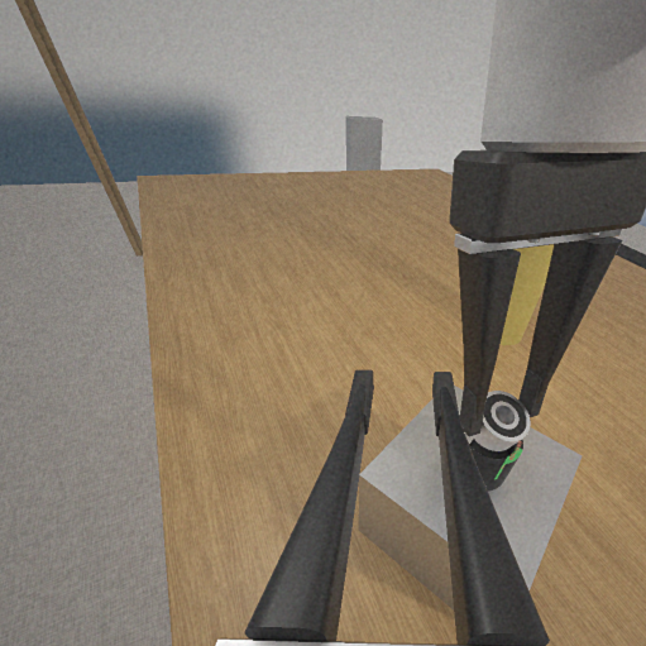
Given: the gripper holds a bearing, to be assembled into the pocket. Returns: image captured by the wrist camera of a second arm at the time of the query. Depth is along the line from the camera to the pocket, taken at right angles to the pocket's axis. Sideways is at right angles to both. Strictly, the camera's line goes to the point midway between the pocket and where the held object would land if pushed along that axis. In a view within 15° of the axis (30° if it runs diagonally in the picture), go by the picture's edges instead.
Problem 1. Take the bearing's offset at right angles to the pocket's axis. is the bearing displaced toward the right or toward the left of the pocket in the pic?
toward the left
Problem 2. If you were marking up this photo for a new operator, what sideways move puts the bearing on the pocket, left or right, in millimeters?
Right, 3 mm
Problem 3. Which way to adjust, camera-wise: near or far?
Far.
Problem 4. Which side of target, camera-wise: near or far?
Near.
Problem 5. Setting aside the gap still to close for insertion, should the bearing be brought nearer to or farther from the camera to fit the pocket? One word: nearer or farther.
farther
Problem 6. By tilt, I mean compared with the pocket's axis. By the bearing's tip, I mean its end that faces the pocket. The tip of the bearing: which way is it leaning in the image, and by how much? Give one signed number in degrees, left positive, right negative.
15°
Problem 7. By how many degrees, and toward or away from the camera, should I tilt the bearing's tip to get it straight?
7 degrees, toward the camera.
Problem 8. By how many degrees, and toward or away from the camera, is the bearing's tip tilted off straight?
7 degrees, away from the camera.
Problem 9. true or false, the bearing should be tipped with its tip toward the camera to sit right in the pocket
true
